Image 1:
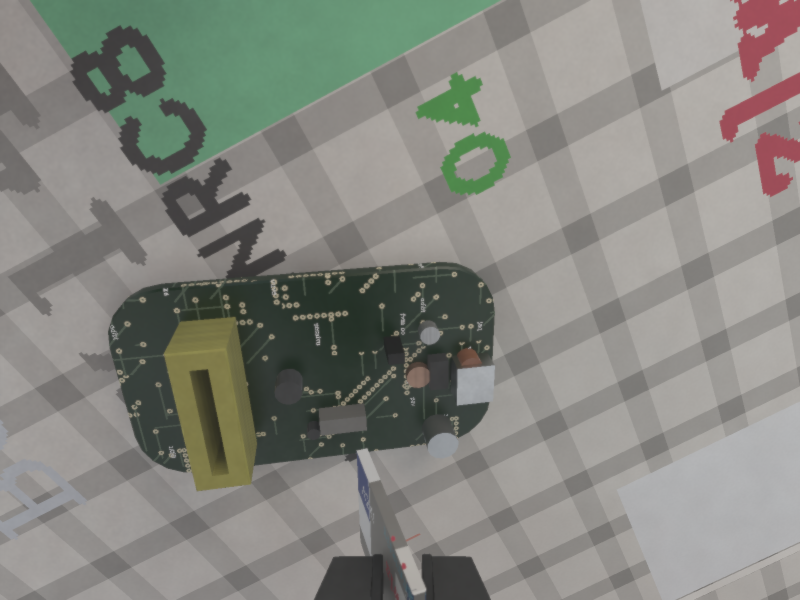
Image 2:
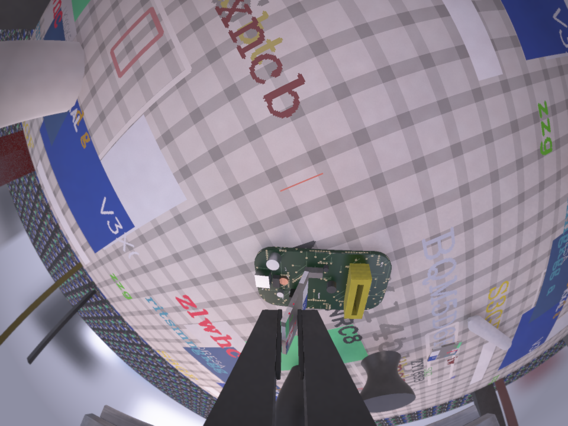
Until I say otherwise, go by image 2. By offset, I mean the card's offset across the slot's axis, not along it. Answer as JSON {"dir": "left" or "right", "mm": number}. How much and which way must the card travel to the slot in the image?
{"dir": "right", "mm": 27}
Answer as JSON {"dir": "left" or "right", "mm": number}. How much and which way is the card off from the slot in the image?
{"dir": "left", "mm": 27}
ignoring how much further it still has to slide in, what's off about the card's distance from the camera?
it's too close
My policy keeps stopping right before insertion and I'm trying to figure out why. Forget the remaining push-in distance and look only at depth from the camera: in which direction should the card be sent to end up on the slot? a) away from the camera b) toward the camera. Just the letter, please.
a
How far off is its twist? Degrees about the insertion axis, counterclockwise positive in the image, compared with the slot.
-2
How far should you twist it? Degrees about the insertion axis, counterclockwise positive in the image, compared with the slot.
+2
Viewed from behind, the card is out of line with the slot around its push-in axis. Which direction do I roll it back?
Counterclockwise
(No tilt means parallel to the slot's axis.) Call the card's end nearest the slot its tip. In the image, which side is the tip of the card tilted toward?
Right
